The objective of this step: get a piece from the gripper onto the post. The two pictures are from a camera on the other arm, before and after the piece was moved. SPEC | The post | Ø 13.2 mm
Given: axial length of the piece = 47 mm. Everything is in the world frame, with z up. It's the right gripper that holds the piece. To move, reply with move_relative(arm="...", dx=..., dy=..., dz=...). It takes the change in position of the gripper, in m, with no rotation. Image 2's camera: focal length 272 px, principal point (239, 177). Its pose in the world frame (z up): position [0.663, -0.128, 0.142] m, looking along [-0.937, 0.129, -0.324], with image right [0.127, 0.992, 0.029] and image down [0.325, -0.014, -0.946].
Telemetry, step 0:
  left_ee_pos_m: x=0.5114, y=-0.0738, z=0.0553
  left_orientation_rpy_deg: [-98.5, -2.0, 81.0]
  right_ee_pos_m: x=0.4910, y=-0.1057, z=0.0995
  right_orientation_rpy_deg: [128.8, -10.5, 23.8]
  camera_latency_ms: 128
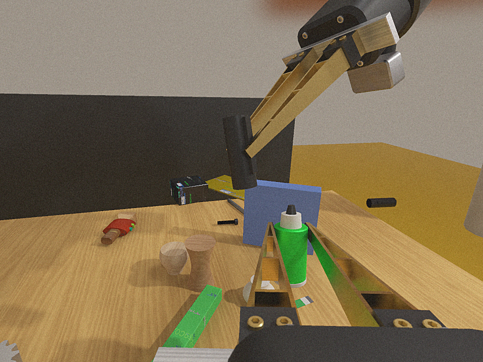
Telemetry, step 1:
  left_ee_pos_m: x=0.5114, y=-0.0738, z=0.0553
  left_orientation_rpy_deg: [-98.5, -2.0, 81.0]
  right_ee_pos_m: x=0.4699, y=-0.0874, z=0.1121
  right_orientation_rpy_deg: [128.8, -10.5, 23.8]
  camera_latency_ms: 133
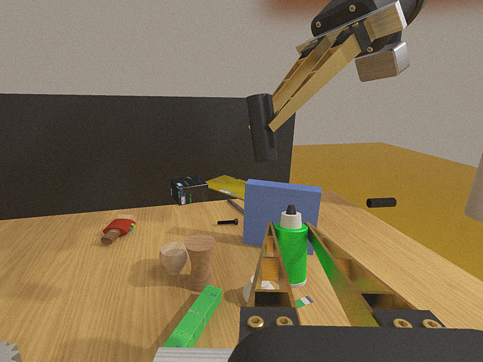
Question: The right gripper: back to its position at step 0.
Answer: move_relative(arm="right", dx=0.0211, dy=-0.0183, dz=-0.0126)
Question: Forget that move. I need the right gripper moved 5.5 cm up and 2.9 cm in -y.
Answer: move_relative(arm="right", dx=0.0000, dy=-0.0290, dz=0.0550)
